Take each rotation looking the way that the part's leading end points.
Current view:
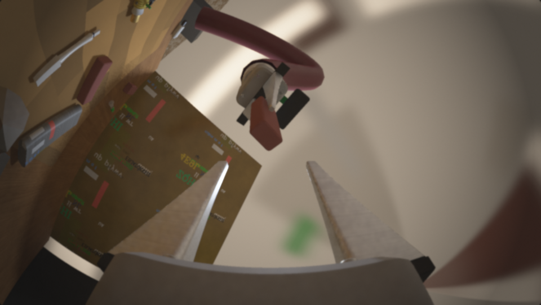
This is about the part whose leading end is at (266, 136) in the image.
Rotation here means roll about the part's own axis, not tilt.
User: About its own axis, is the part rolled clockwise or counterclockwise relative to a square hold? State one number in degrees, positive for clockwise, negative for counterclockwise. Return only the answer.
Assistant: -13
